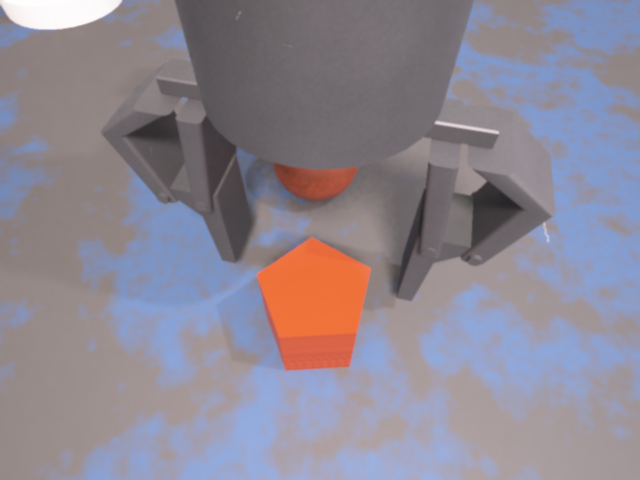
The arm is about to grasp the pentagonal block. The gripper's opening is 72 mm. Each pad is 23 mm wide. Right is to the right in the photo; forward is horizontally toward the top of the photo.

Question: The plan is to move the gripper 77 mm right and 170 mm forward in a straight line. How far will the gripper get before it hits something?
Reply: About 27 mm
